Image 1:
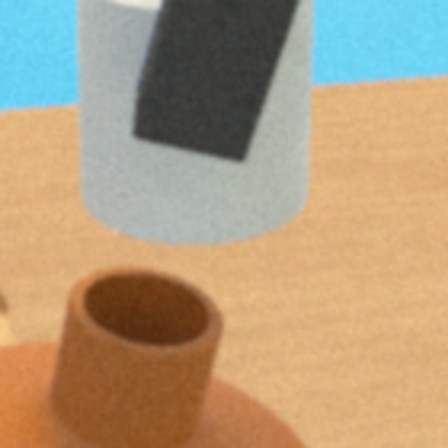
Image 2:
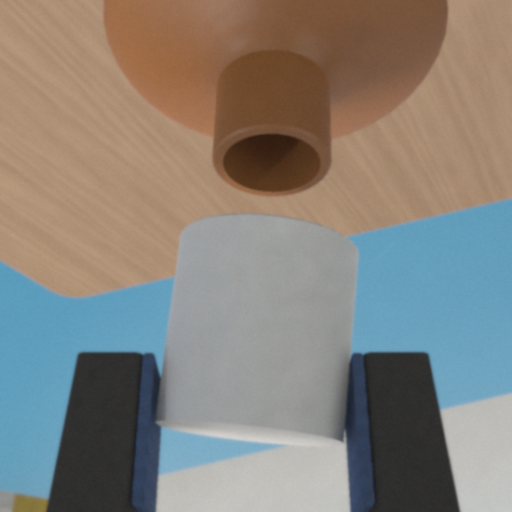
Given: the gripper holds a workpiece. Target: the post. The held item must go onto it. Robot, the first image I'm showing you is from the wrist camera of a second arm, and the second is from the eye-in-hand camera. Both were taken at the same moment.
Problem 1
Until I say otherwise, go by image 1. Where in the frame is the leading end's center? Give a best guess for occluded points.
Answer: (193,196)
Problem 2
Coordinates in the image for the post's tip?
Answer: (146,308)
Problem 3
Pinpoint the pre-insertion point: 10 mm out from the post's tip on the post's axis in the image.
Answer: (164,228)
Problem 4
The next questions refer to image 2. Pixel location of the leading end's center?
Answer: (269,245)
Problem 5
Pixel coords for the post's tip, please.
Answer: (271,164)
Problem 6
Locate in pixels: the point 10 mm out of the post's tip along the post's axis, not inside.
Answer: (270,226)
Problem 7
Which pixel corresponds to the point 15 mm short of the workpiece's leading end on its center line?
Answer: (256,360)
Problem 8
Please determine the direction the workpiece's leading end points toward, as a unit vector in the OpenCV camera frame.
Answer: [0.11, -0.96, 0.24]
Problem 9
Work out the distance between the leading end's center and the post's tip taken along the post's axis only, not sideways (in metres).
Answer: 0.014
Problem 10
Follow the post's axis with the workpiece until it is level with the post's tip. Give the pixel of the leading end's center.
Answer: (271,154)
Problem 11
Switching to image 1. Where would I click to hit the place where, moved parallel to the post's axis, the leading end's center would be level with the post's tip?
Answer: (167,311)
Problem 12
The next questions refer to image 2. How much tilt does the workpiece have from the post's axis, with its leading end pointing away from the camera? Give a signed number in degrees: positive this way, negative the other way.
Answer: -11.0
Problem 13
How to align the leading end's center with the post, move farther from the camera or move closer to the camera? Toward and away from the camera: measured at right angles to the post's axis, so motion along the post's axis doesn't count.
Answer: farther
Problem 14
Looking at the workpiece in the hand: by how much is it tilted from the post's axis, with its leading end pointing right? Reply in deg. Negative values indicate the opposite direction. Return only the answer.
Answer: 4.7
